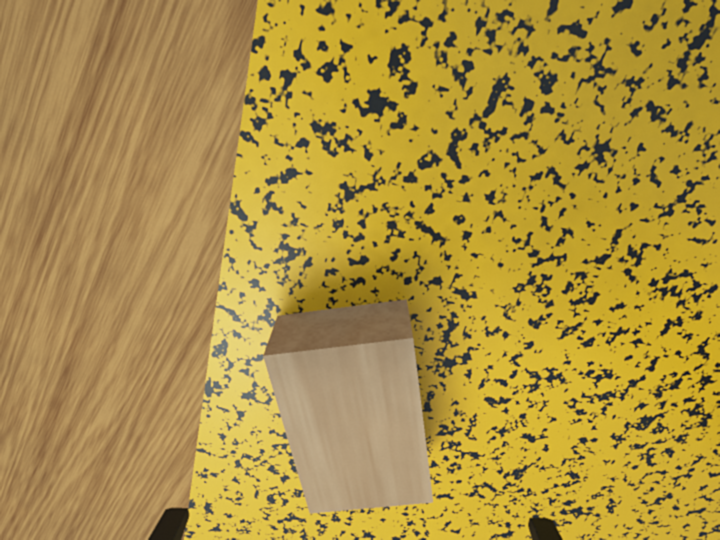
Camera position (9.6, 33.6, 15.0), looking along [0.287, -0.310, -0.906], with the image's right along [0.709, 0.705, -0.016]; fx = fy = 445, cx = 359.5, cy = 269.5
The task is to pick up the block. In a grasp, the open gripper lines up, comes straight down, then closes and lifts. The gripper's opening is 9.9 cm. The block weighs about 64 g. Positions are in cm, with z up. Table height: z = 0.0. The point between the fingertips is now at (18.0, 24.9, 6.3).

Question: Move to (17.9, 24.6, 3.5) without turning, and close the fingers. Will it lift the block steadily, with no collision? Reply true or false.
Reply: false

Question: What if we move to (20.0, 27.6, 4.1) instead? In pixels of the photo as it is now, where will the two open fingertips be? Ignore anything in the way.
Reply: (312, 444) and (612, 452)

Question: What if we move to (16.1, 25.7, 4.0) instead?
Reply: (181, 407) and (489, 415)
